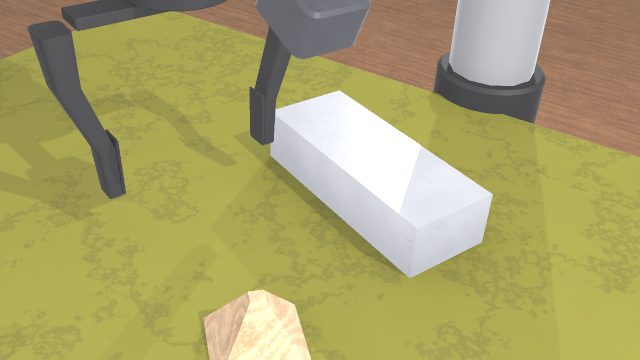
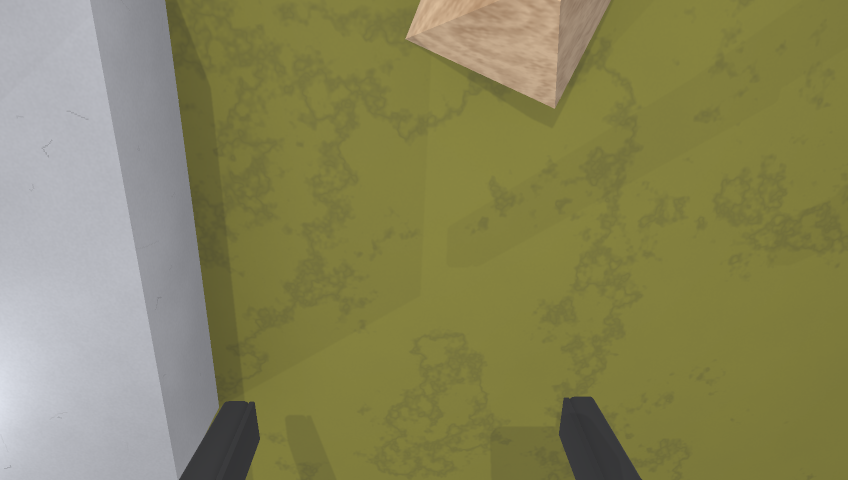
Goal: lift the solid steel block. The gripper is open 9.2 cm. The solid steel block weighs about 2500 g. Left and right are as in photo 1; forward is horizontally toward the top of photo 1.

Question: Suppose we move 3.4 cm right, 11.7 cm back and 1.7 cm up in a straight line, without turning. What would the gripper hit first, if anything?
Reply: Nothing
